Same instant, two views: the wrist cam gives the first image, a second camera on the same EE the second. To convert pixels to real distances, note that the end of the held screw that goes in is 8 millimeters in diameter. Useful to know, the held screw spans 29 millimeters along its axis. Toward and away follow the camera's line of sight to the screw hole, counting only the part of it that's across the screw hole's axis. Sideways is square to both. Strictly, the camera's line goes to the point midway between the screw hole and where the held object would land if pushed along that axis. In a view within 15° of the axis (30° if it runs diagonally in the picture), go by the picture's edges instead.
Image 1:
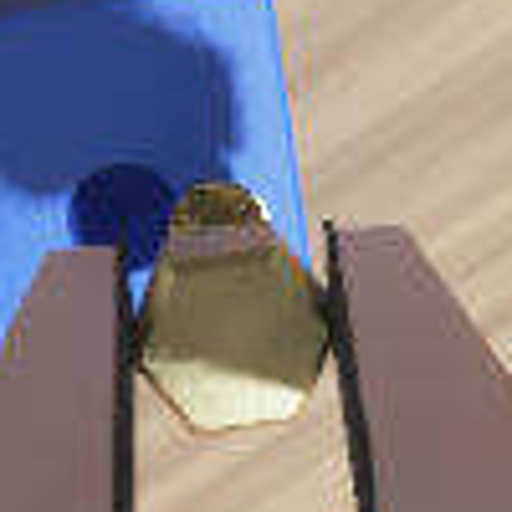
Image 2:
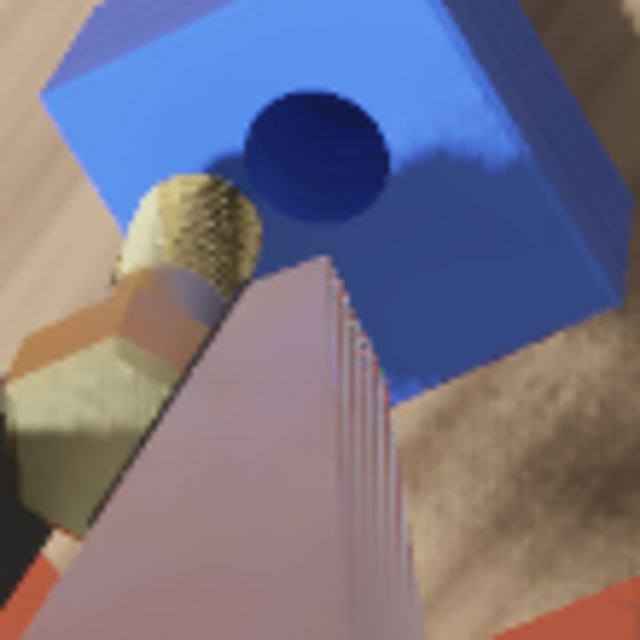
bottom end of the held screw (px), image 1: (220,228)
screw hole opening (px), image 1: (124,218)
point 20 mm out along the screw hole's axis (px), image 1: (132,298)
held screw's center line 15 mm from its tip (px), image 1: (227,284)
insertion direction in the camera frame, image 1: [-0.09, -0.19, 0.98]
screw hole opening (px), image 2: (316,157)
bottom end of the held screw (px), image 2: (199,227)
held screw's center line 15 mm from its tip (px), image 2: (161,339)
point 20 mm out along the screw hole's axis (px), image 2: (264,299)
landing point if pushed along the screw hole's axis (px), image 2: (213,196)
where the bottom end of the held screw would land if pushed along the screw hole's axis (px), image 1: (216,210)
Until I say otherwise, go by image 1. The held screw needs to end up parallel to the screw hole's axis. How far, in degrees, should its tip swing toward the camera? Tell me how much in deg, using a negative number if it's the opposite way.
+1
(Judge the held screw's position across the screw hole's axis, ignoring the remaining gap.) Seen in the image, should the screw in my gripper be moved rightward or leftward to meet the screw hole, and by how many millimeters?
Leftward, 7 mm
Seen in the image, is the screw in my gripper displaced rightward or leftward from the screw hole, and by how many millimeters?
Rightward, 7 mm
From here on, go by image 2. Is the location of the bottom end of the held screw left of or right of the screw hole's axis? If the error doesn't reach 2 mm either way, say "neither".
left
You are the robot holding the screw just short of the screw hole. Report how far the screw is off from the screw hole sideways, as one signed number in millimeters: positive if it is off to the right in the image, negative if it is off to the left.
-5 mm
